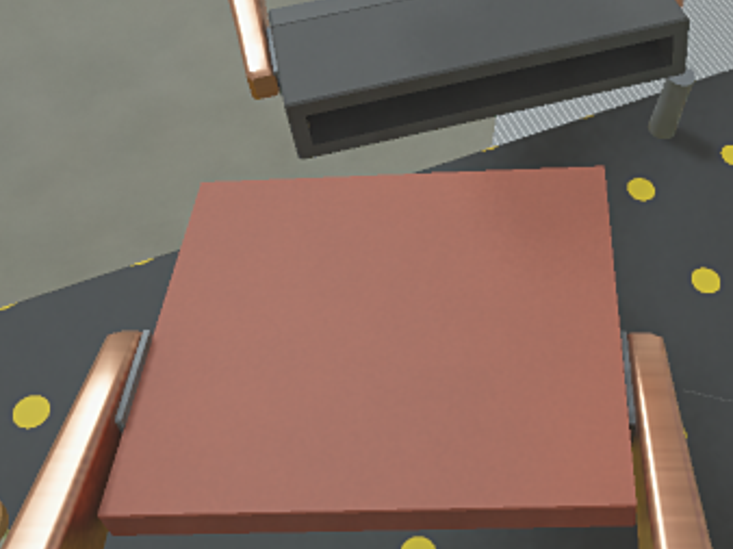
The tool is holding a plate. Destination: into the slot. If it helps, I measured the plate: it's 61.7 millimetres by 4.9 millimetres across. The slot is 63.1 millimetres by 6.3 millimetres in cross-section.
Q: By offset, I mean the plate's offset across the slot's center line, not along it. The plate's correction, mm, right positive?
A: 19.3 mm
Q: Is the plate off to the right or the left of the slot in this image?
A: The left
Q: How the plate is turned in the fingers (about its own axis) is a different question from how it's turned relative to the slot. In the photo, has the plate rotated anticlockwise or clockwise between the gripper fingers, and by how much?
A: It has rotated 3.2° anticlockwise between the fingers.
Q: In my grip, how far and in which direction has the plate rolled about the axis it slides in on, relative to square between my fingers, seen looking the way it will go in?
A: 3.2° counterclockwise
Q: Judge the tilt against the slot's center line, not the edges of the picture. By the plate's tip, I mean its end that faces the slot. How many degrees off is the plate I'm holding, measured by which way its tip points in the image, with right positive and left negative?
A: 15.6°
